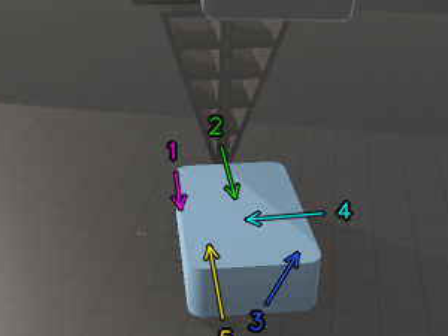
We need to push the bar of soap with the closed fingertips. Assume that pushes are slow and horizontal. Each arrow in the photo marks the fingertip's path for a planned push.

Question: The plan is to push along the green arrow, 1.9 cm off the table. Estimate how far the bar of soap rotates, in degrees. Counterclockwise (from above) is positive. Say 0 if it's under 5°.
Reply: 0

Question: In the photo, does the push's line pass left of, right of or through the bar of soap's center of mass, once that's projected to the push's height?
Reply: Through it

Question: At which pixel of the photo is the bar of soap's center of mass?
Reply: (240, 231)

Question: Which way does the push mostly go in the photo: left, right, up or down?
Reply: down

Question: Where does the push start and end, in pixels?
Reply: From (221, 146) to (235, 197)
